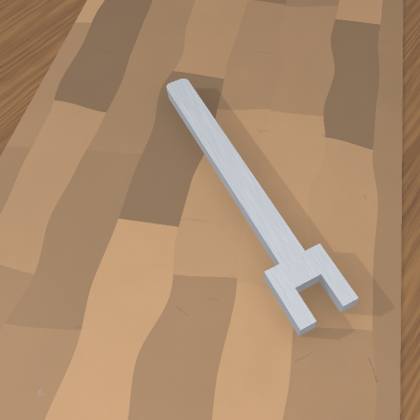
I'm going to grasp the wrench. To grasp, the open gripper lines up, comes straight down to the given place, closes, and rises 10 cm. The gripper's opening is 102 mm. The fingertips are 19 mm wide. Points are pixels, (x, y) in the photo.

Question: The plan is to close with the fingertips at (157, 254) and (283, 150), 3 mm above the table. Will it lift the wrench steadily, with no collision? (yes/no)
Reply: yes
